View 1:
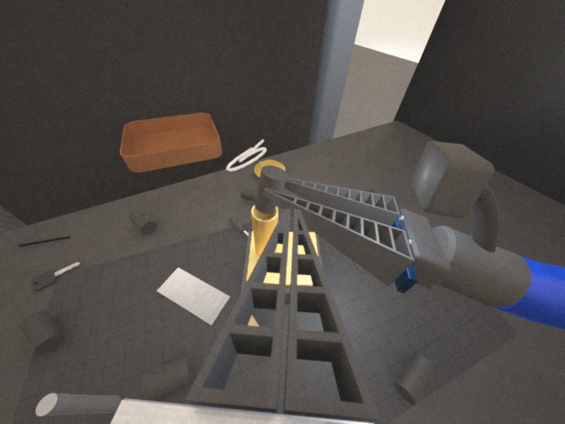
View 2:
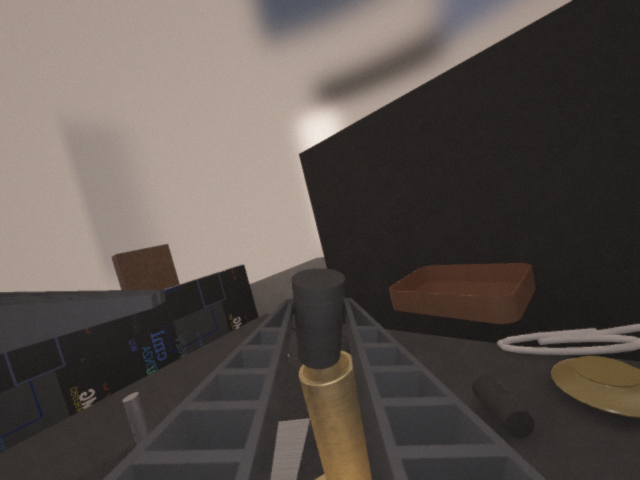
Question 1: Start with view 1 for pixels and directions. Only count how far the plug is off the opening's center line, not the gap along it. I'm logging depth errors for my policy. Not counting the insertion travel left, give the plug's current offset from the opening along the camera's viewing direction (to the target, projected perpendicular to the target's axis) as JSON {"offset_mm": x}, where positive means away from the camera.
{"offset_mm": -1.7}
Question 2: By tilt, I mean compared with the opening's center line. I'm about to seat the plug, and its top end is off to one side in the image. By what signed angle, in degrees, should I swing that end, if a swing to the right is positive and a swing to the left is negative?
-14°
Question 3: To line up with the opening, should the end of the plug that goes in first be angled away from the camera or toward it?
away
